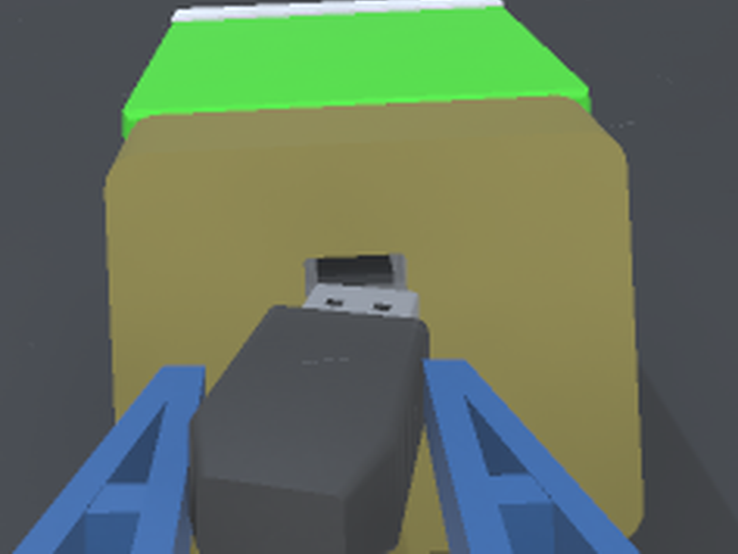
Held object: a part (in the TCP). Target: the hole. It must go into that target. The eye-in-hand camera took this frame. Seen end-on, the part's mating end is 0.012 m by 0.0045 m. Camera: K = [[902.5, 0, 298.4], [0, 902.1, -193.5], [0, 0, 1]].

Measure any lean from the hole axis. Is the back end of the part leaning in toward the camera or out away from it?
toward
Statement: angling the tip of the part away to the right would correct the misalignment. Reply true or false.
false
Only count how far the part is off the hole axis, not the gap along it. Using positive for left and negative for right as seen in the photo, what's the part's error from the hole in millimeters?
-0.9 mm
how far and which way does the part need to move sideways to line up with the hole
0.9 mm left
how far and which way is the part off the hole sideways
0.9 mm right
